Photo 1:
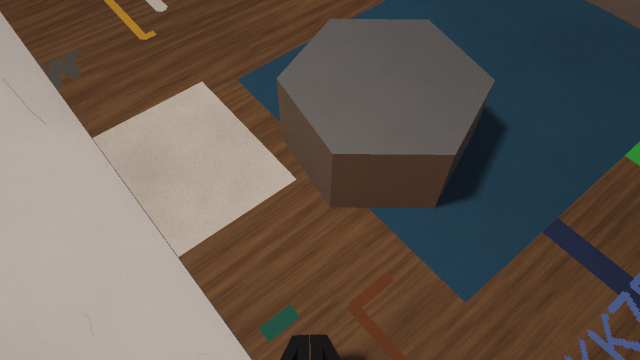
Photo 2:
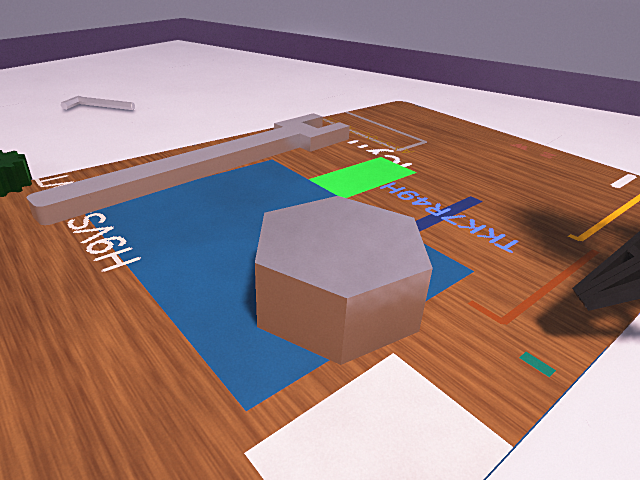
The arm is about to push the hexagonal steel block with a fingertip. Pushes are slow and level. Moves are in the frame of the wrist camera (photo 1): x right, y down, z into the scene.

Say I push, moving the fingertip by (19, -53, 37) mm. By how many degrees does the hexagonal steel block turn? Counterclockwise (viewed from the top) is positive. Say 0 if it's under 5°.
0

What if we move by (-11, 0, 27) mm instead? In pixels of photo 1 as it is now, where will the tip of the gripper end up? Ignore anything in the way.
(273, 311)

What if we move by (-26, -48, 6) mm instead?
(204, 139)
